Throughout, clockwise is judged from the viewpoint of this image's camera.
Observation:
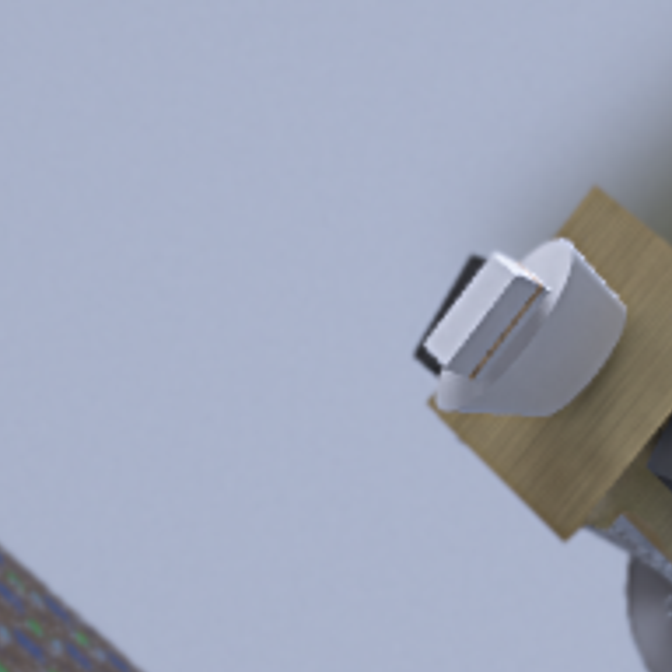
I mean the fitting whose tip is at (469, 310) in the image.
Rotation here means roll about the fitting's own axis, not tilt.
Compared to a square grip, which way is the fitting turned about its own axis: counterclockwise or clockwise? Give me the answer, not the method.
Clockwise
